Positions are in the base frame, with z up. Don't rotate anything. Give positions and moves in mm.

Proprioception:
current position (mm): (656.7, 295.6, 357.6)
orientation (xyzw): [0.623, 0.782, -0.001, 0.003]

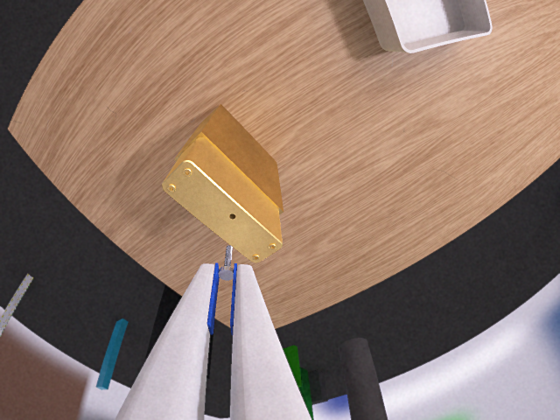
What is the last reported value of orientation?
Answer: [0.623, 0.782, -0.001, 0.003]

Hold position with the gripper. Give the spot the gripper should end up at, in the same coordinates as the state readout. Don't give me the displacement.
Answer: (656.7, 295.6, 357.6)
